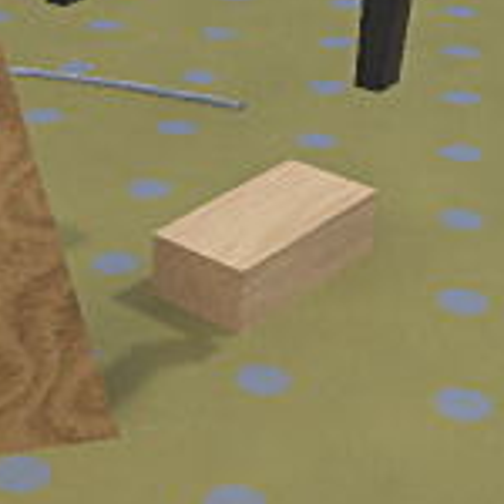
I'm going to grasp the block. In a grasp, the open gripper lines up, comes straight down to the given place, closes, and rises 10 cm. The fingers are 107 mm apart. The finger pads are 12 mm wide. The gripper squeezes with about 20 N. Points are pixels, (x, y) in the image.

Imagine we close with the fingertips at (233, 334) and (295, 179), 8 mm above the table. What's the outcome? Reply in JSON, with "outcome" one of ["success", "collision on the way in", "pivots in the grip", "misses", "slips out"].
{"outcome": "success"}
